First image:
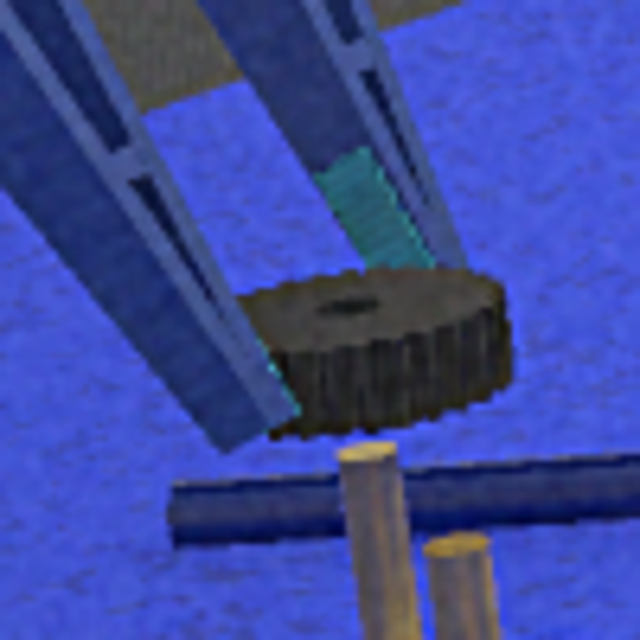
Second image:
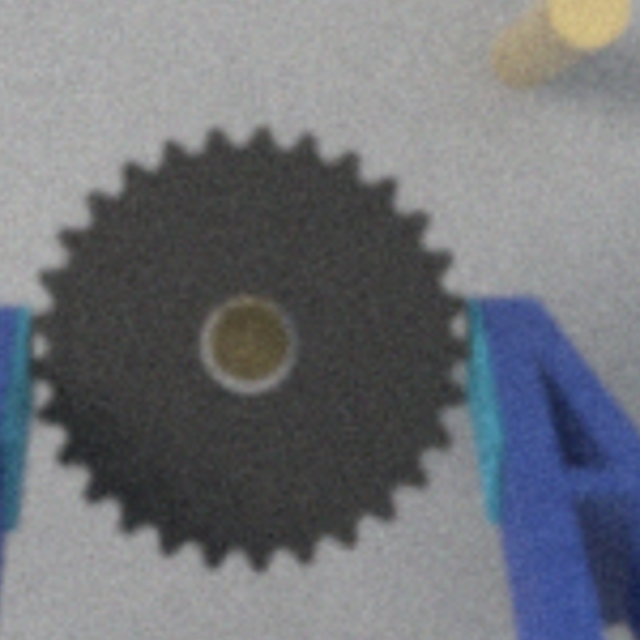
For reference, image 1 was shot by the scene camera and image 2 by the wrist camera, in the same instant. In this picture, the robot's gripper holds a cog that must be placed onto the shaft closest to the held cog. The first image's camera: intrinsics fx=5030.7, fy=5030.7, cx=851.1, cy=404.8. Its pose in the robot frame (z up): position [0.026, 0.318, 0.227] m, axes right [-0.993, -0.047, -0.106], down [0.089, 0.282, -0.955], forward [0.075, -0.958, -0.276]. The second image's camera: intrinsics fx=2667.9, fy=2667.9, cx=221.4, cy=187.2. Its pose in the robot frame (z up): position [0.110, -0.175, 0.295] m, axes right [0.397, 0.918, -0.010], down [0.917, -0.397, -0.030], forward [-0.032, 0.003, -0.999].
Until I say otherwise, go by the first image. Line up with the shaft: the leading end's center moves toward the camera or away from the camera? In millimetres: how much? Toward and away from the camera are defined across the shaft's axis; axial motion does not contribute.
0.0 mm
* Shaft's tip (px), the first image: [366, 450]
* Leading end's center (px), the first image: [358, 393]
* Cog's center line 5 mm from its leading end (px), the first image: [352, 346]
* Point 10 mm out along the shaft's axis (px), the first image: [354, 358]
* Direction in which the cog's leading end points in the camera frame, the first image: [0.11, 0.96, 0.28]
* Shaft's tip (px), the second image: [249, 342]
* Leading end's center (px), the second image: [249, 344]
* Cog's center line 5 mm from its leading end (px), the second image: [249, 346]
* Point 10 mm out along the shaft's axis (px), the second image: [249, 346]
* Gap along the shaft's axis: 6.2 mm
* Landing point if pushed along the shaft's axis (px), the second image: [249, 342]
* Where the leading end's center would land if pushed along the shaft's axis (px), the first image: [366, 450]

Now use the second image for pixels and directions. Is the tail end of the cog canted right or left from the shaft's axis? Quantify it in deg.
0°
